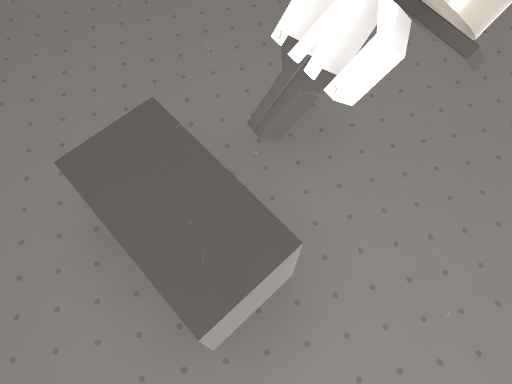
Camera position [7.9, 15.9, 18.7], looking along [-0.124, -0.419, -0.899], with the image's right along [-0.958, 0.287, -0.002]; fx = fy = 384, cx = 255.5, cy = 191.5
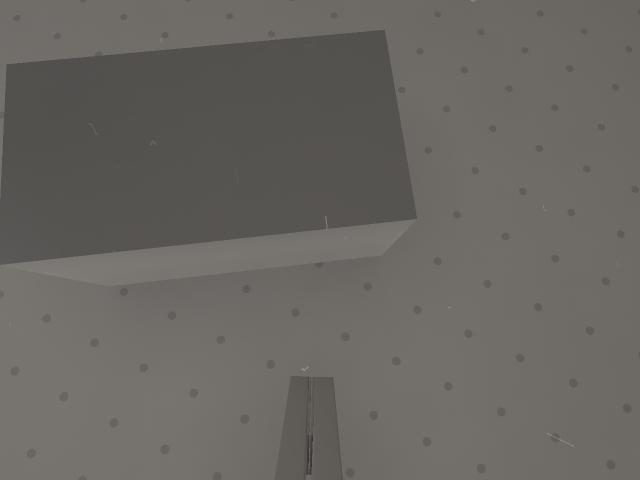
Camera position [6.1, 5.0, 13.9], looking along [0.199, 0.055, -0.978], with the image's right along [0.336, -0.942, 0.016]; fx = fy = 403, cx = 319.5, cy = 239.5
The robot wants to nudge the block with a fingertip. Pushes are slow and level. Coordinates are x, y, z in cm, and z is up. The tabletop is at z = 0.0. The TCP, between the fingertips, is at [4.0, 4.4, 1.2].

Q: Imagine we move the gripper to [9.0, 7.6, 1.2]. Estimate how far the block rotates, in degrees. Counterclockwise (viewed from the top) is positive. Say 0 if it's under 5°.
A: 12

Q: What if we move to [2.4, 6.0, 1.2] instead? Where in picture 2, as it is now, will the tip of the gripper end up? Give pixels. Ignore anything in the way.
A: [242, 433]
